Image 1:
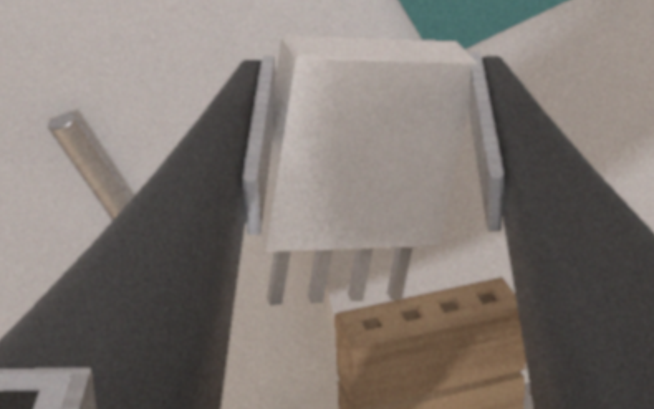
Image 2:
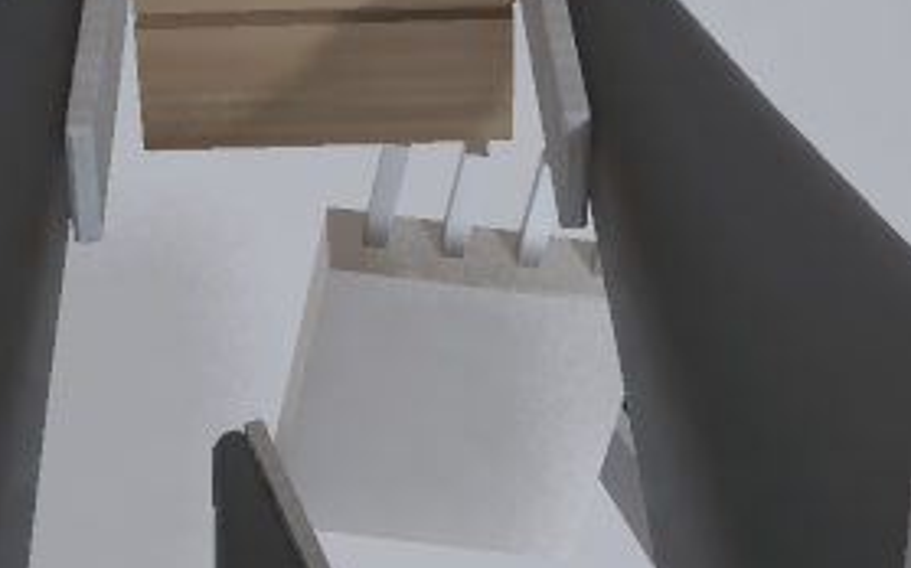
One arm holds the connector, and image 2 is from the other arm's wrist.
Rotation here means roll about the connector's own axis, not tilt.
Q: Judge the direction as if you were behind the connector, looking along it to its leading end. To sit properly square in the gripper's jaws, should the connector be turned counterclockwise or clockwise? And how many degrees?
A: Clockwise, 18.5°
